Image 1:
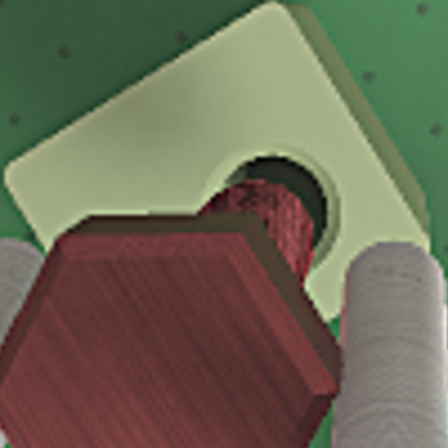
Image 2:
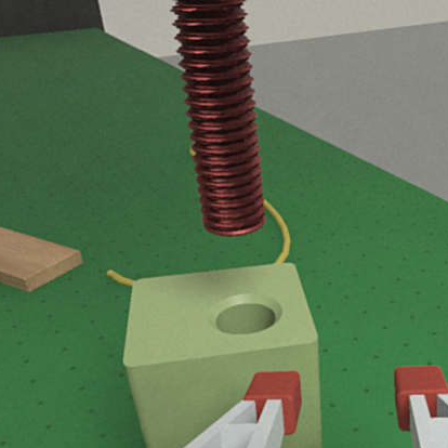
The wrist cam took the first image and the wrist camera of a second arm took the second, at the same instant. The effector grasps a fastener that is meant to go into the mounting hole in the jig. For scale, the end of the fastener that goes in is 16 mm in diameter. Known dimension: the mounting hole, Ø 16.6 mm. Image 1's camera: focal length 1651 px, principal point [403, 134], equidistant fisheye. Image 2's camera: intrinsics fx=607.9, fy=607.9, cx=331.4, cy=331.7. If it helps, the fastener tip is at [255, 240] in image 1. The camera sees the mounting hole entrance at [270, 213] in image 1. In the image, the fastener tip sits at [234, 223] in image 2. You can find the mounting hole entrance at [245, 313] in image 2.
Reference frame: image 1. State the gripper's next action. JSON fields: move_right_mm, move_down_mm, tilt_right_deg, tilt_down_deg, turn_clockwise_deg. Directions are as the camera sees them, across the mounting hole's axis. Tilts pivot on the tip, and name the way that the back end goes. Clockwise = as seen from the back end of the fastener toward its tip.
{"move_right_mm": -0.2, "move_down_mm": -0.2, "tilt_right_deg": 0, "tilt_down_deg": 0, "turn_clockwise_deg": 0}
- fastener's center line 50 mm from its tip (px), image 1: [209, 309]
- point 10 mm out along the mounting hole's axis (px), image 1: [264, 222]
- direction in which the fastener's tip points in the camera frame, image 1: [0.00, -0.07, 1.00]
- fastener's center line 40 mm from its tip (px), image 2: [214, 50]
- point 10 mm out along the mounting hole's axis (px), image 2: [241, 281]
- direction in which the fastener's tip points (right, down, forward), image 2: [0.02, 0.82, 0.57]
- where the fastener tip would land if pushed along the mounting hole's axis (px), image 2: [245, 313]
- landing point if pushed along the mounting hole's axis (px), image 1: [271, 214]
